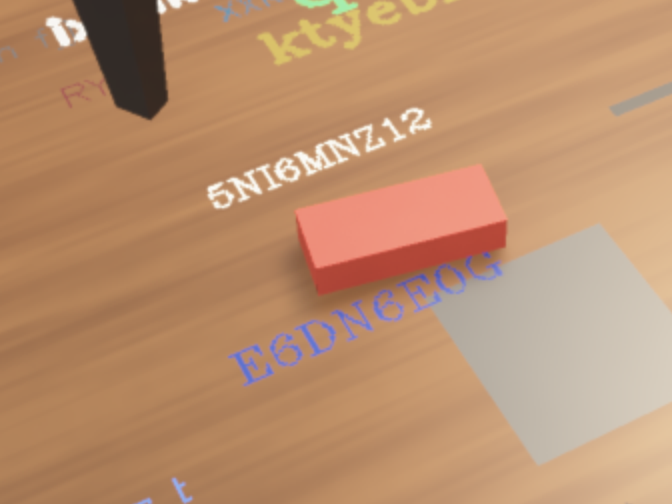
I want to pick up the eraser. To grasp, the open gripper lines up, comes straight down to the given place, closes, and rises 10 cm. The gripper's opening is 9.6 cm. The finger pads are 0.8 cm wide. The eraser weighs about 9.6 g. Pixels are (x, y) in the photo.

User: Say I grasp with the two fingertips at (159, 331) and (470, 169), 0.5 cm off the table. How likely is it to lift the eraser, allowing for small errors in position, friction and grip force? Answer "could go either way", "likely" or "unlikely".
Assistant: could go either way
